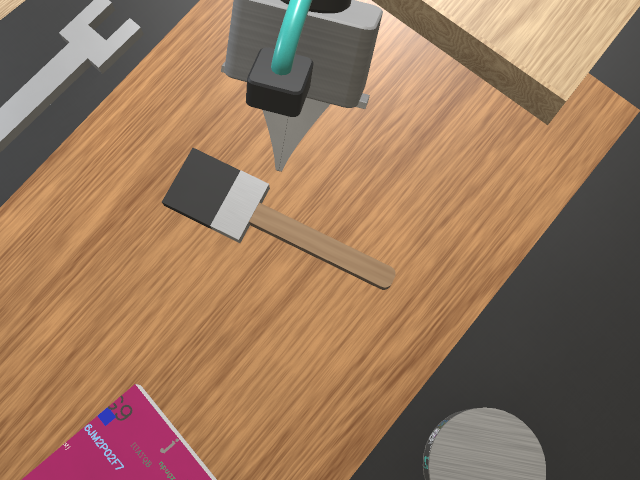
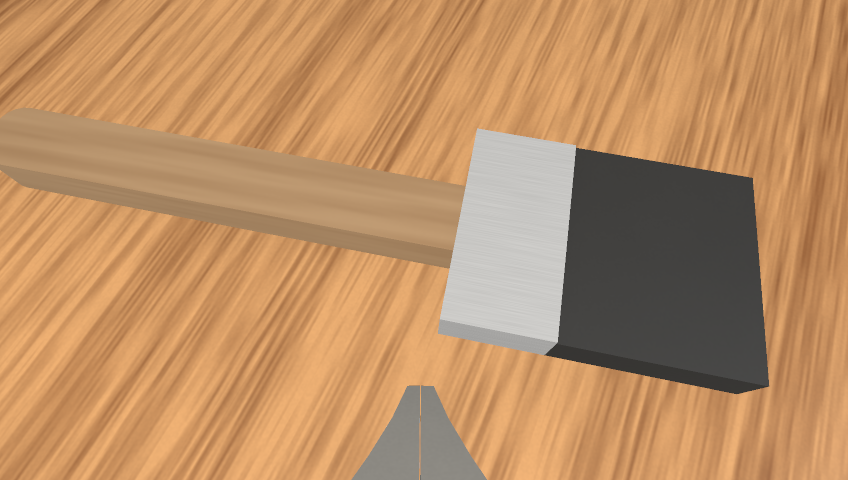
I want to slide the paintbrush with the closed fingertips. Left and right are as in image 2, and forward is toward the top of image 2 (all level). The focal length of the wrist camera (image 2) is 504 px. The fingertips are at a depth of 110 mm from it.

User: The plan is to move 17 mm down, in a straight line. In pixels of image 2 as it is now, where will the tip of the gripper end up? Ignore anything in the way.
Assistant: (420, 405)

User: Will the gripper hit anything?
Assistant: Yes
